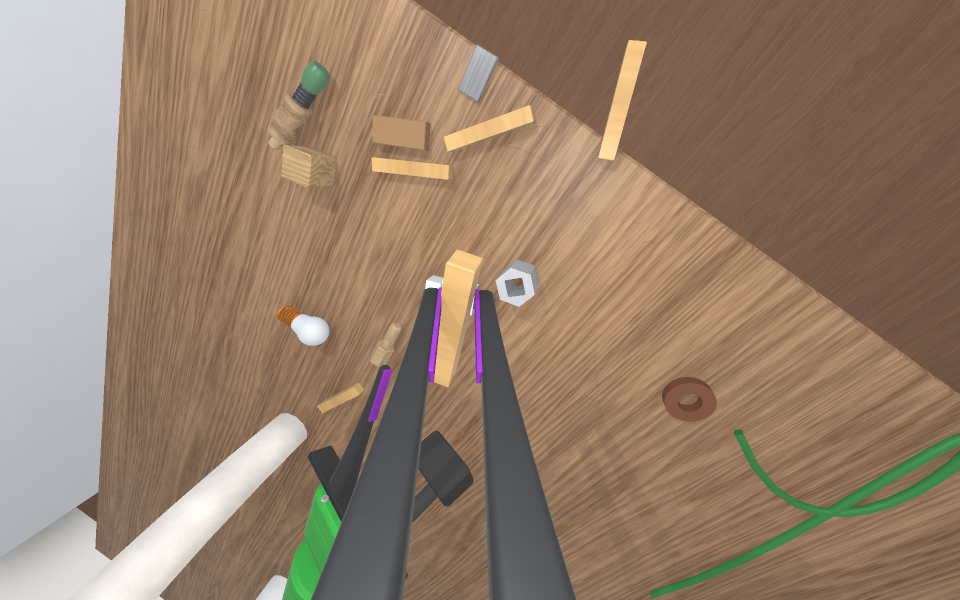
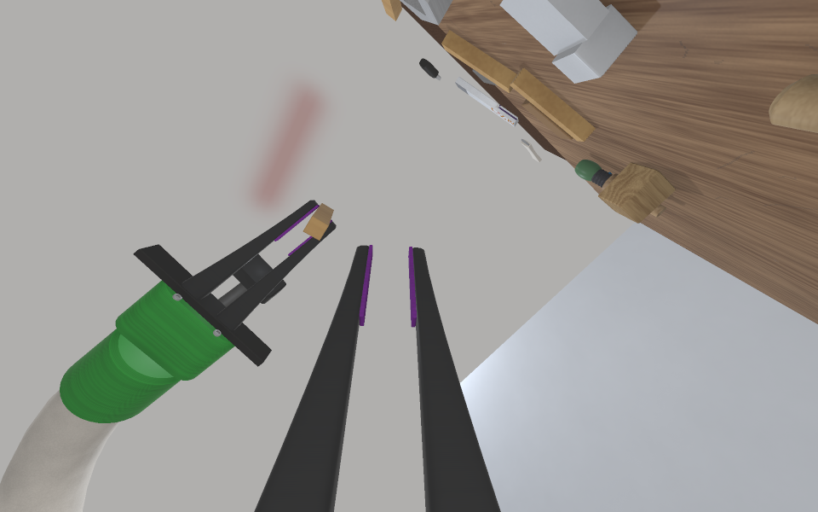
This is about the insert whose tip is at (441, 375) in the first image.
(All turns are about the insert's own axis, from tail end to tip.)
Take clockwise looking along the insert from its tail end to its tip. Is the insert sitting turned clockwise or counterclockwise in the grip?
Clockwise
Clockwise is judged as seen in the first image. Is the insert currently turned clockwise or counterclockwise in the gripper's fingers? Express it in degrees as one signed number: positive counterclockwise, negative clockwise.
-18.6
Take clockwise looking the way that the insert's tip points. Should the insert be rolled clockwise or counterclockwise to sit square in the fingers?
Counterclockwise
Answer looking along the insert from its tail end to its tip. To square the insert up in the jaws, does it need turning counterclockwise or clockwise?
Counterclockwise
